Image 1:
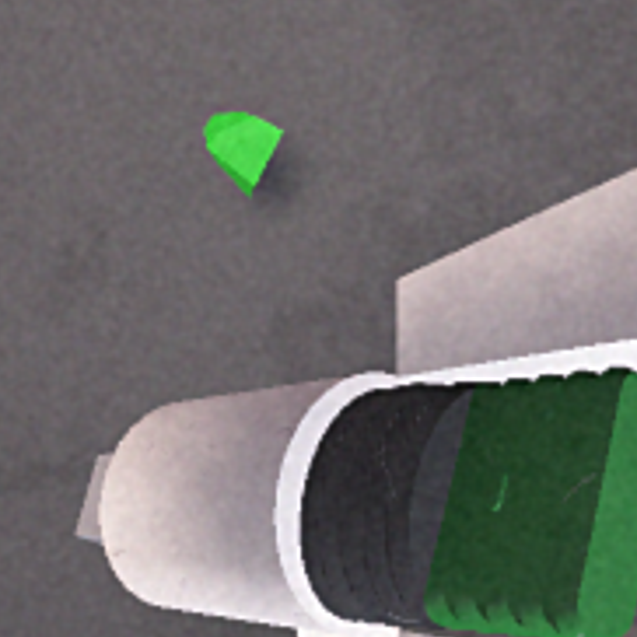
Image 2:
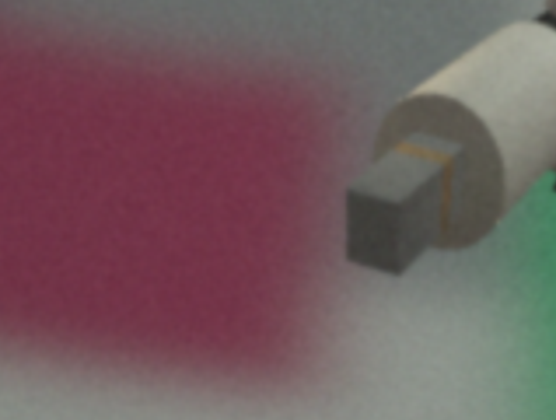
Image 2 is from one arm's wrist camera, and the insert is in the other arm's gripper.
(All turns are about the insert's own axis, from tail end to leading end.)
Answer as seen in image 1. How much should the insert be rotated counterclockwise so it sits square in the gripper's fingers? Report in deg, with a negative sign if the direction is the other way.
18

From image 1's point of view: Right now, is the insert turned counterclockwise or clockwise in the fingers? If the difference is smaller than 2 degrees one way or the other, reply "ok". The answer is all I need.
Clockwise

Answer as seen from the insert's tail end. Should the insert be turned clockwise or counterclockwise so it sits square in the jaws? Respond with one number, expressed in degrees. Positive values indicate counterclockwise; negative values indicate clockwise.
18

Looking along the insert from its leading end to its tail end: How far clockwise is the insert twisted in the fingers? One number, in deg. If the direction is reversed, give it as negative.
-18

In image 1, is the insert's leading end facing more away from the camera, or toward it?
Away
